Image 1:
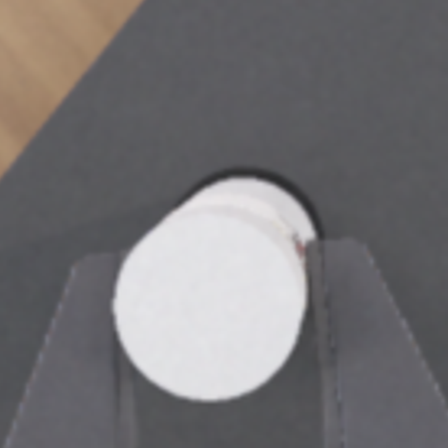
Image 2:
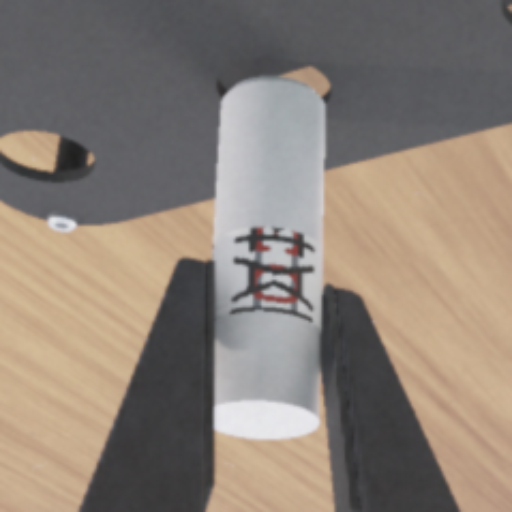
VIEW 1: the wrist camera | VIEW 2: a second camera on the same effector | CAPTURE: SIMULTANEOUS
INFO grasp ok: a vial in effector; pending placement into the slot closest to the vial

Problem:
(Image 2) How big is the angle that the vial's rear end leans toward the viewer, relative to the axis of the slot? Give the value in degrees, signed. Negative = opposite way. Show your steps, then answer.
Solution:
If it were straight, the vial would be seen about 58° from end-on
It's seen about 59° from end-on
Its rear end leans 59 - 58 = 1° away from the viewer, so its tip points toward the viewer
Answer: -1
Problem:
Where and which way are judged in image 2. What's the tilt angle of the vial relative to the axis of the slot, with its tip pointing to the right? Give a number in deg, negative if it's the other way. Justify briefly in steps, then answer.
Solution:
Tip at (273, 101)
30 mm back along its center line: (264, 329)
If it were straight, that would be at (254, 328)
The difference has a component of 10.2 px to the right
At about 8.89 px/mm, that's 10.2 / 8.89 = 1.1 mm
Its rear end leans asin(1.1 / 30) = 2° that way, so its tip points to the left
Answer: -2
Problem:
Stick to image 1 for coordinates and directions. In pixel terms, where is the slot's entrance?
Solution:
(244, 247)
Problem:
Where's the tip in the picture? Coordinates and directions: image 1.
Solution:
(243, 251)
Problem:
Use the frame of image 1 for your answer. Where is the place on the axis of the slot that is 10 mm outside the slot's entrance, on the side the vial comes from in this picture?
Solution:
(242, 257)
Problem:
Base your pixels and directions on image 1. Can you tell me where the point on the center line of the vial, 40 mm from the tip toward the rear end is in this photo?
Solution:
(208, 305)
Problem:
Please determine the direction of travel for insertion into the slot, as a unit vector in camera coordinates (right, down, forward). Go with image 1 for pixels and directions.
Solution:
[0.08, -0.02, 1.00]
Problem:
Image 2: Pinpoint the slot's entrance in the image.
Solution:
(273, 89)
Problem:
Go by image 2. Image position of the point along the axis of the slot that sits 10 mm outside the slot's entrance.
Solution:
(267, 160)
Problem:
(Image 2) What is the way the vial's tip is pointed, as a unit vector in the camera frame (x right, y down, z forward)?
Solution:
[0.06, -0.88, 0.47]
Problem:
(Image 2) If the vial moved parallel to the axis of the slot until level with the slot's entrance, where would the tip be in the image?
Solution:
(274, 88)
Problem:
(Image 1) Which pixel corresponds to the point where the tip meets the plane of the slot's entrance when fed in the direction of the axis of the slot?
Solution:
(244, 249)
